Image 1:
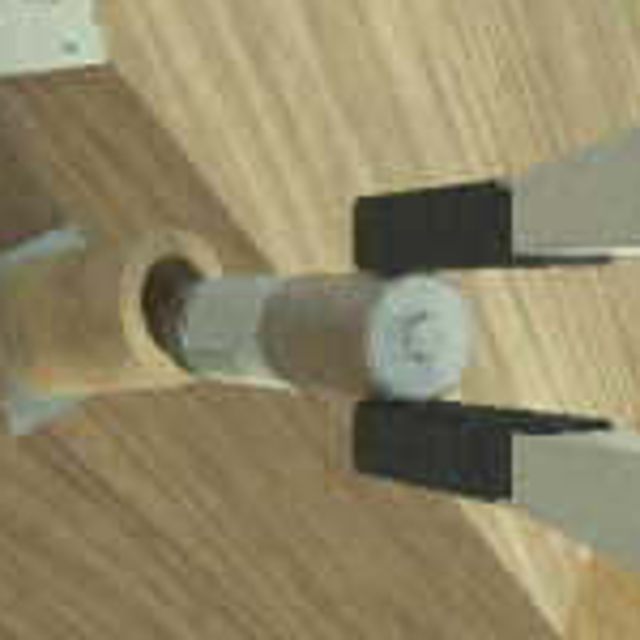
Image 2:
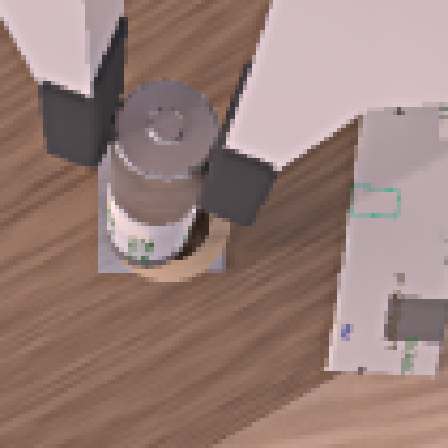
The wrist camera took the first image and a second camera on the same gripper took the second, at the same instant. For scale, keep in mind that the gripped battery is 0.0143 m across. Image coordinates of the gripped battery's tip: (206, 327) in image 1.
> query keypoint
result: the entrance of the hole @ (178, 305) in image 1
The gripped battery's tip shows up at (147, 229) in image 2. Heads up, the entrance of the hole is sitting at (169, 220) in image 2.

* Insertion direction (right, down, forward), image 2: [0.01, 0.01, 1.00]
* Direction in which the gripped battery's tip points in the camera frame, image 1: [-0.49, 0.00, 0.87]
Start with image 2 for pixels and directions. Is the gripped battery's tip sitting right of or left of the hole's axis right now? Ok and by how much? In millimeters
Left, 4 mm
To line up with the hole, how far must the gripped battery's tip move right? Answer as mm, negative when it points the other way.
4
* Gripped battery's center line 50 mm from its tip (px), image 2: (166, 128)
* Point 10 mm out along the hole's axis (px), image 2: (172, 225)
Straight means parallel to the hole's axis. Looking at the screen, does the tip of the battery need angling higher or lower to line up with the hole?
Higher
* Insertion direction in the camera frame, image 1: [-0.75, 0.11, 0.65]
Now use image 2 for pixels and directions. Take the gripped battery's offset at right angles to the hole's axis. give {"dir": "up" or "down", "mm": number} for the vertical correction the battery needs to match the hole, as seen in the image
{"dir": "up", "mm": 1}
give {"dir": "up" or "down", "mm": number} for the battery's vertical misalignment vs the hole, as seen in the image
{"dir": "down", "mm": 1}
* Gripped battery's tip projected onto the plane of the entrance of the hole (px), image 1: (193, 329)
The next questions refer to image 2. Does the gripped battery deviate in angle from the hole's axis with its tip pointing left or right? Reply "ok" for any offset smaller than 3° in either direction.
ok
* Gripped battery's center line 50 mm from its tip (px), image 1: (421, 337)
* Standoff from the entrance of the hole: 2 mm
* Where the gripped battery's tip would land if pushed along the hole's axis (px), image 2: (146, 228)
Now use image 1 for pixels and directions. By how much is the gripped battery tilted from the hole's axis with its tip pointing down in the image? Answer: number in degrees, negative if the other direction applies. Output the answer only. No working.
-4
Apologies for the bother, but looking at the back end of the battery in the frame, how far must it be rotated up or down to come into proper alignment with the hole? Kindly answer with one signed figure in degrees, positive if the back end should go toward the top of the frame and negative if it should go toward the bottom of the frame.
+4°
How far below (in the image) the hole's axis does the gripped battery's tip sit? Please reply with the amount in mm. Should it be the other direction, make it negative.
4
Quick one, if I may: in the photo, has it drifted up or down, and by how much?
Down, 4 mm
